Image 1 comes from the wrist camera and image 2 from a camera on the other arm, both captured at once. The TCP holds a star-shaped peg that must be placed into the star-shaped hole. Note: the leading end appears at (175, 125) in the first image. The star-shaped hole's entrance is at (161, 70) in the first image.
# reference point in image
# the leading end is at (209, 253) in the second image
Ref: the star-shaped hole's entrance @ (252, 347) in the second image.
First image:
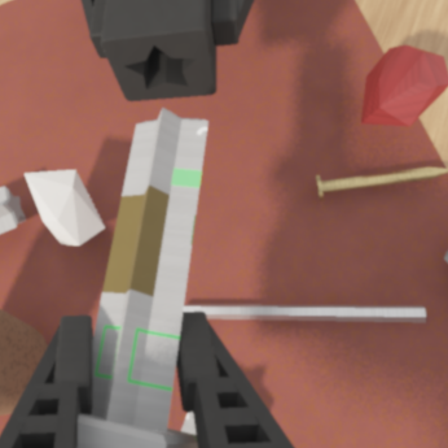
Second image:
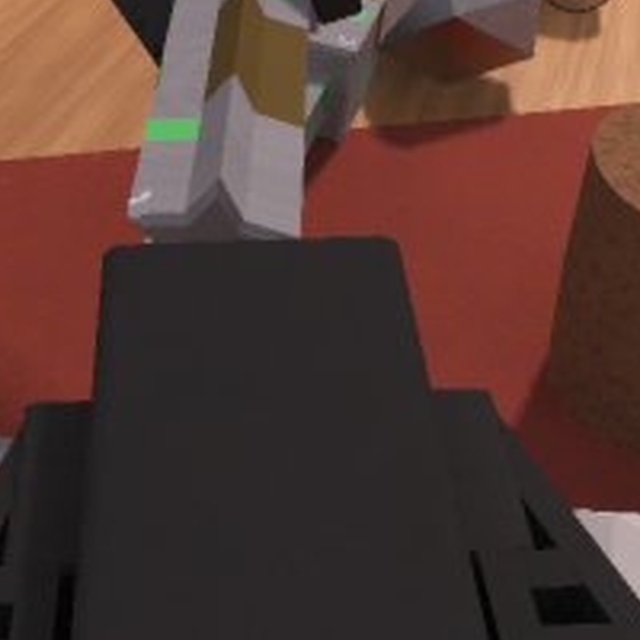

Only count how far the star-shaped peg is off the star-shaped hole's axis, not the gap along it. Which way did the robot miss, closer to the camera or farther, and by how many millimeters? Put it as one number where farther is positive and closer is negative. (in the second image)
+2.0 mm
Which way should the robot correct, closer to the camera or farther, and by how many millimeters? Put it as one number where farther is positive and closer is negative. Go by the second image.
-2.0 mm
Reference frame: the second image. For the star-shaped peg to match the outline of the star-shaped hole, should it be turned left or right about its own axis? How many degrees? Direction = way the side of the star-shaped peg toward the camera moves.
Left, 7.5 deg
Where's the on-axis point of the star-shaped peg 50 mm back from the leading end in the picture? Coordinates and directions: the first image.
(137, 357)
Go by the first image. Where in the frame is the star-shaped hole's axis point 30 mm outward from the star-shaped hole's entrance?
(155, 184)
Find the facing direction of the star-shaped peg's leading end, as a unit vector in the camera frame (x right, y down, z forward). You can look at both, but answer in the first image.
[0.18, -0.90, 0.41]
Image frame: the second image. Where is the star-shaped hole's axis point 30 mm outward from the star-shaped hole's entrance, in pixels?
(238, 139)
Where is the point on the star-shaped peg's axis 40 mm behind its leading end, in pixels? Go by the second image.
(238, 37)
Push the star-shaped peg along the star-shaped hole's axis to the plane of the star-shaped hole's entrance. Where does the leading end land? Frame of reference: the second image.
(212, 365)
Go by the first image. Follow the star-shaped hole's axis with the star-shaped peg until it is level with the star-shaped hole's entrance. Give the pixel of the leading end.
(177, 74)
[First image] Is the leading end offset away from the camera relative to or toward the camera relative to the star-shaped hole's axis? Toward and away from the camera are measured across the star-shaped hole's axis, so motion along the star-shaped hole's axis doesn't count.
Away
